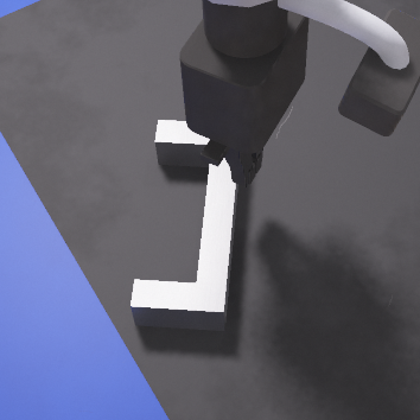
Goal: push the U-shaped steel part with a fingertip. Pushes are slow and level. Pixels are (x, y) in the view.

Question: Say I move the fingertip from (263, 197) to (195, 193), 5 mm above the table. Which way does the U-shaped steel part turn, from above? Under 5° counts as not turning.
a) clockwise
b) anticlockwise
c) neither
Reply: b
